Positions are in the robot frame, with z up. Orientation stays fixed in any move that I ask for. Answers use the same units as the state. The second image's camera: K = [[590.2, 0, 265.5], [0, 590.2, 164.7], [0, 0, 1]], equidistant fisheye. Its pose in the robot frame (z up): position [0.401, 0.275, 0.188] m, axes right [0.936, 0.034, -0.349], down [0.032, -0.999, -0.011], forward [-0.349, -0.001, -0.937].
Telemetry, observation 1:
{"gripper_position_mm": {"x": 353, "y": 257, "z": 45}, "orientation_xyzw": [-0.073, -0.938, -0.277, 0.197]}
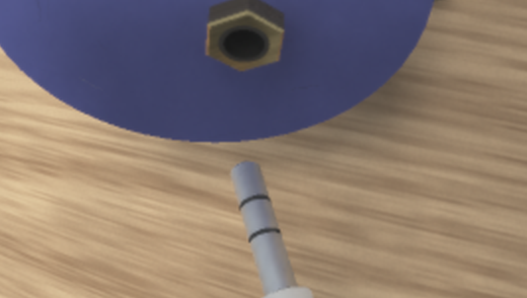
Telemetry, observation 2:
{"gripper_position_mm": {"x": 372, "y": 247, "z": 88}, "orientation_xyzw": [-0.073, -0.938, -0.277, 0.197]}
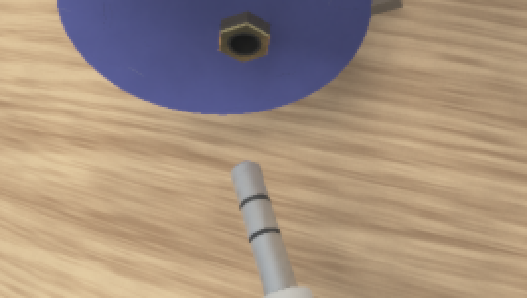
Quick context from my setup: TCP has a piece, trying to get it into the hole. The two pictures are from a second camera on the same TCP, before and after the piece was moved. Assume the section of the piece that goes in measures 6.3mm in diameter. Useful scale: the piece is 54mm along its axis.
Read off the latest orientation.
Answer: [-0.073, -0.938, -0.277, 0.197]
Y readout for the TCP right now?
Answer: 247 mm
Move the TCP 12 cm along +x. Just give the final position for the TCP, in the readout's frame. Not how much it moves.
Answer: {"x": 492, "y": 247, "z": 88}
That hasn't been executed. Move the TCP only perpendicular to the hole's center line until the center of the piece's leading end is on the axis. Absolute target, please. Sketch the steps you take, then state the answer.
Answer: Now at {"x": 372, "y": 247, "z": 88}
Move by {"x": -1, "y": 0, "z": 1}
x: 372 - 1 = 371
y: 247 + 0 = 247
z: 88 + 1 = 89
So: {"x": 371, "y": 247, "z": 89}
